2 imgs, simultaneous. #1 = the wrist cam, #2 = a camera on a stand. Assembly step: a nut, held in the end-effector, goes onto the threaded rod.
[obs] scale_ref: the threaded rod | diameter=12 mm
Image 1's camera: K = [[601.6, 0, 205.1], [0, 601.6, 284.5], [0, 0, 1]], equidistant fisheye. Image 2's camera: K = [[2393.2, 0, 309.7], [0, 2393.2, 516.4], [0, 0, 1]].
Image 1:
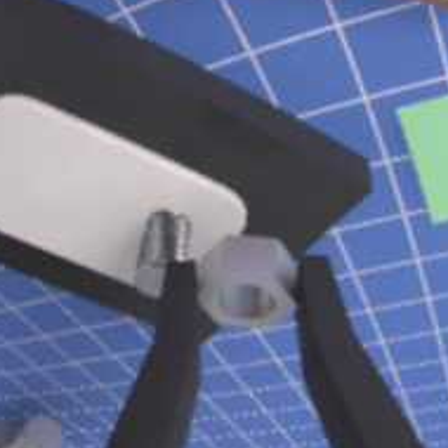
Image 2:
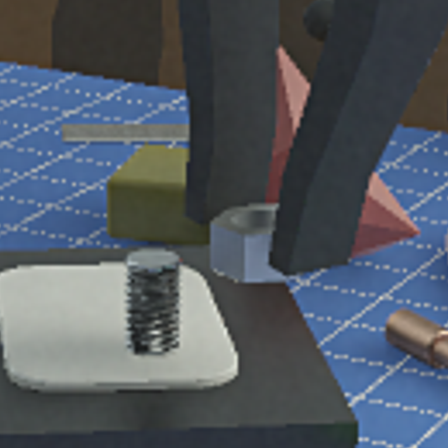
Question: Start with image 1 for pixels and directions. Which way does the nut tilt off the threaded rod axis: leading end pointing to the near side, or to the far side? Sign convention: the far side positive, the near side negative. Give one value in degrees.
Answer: -2.2
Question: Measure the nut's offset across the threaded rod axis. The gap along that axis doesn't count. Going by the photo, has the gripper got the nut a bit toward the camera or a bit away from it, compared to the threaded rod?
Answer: A bit toward the camera, 14 mm.
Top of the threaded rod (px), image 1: [157, 283]
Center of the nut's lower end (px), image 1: [249, 264]
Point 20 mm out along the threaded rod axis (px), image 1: [143, 355]
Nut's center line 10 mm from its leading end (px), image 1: [245, 301]
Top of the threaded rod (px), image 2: [153, 257]
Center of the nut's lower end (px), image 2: [264, 267]
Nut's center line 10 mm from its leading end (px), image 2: [263, 220]
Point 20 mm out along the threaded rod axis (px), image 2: [154, 165]
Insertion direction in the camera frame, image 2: [-0.04, 0.91, 0.42]
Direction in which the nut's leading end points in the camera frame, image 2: [0.01, 0.91, 0.42]
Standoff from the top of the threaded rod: 2 mm
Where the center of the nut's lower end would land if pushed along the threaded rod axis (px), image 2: [264, 275]
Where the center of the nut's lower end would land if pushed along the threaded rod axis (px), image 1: [250, 257]
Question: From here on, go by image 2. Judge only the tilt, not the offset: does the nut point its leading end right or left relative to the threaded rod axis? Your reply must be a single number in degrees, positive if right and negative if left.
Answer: 2.6
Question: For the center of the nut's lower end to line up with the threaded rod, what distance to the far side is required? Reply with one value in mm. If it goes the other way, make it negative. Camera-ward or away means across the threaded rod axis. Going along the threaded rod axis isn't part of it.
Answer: 10
